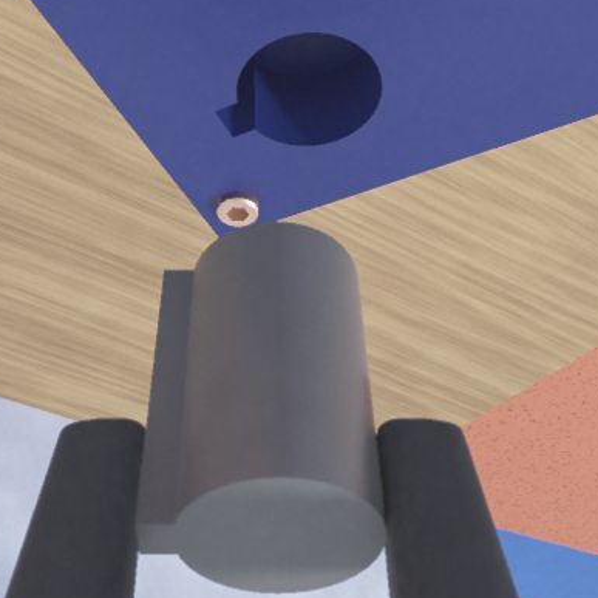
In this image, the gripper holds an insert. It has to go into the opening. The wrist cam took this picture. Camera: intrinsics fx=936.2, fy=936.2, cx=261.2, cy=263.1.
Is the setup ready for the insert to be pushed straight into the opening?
Not yet. Tilt the insert's back end 8° further from the camera, pivoting on its leading end. Twist it 26° anticlockwise, as seen from its back end. Shift the insert 4.7 mm to the right and 1.9 mm nearer to the camera. Then push it straight in.

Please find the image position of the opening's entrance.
(309, 92)

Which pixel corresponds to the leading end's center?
(275, 285)

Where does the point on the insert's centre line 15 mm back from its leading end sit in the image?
(277, 402)

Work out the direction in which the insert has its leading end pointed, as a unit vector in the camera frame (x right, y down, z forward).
[0.00, -0.67, 0.74]

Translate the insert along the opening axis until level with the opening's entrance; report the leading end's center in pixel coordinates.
(270, 107)

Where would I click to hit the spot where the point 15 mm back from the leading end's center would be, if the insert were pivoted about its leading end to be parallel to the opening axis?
(278, 416)

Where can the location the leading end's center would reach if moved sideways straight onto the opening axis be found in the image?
(321, 271)

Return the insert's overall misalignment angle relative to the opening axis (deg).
8
